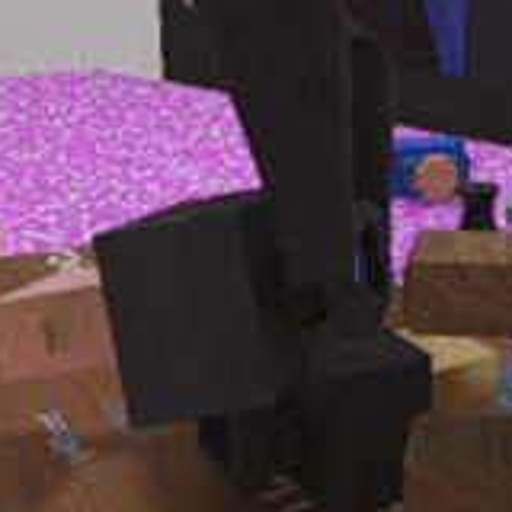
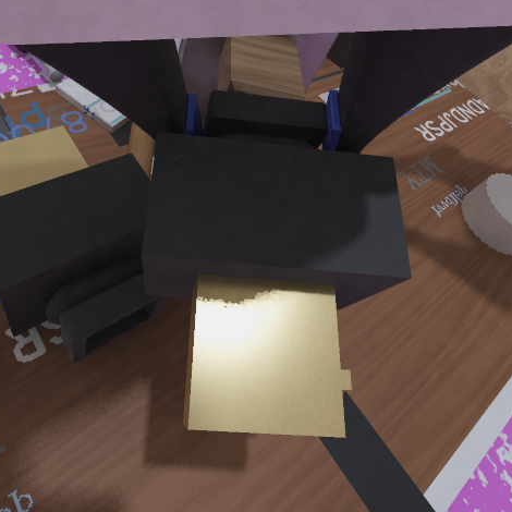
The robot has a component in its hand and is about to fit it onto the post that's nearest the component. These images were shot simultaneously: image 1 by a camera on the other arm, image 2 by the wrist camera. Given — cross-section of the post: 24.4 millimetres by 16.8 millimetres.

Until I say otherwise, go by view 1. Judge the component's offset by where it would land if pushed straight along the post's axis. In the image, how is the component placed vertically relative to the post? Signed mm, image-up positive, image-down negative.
+3.7 mm

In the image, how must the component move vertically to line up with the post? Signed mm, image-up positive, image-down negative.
-3.7 mm

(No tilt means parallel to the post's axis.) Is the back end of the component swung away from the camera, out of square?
Yes

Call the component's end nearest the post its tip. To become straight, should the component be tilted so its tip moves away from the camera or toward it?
It should be tilted so its tip moves away from the camera.

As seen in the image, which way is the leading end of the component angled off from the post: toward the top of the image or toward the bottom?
top

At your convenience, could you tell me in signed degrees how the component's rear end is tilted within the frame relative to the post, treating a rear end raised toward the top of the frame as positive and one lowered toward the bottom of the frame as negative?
-11.3°

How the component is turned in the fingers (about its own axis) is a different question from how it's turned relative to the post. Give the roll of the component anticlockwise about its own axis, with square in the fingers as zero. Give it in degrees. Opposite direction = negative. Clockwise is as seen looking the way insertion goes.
-12.7

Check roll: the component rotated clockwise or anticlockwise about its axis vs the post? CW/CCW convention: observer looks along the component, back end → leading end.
Anticlockwise

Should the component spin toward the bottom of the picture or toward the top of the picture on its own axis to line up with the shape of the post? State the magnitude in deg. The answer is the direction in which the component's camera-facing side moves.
Down, 7.2°

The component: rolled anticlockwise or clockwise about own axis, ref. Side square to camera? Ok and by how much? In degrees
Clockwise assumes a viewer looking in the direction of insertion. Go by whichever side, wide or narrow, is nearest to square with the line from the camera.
Clockwise, 9.1°
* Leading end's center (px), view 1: (373, 263)
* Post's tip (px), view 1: (408, 280)
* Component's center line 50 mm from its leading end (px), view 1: (162, 301)
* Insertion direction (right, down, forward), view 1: [1.00, 0.02, -0.03]
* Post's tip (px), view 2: (259, 112)
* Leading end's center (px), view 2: (260, 121)
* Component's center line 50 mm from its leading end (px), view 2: (259, 285)
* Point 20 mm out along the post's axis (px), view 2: (262, 159)
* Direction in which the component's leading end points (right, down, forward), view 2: [0.05, -0.90, 0.44]
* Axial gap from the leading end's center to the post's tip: 8.2 mm
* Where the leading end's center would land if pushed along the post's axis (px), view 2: (258, 103)
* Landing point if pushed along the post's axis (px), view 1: (409, 264)
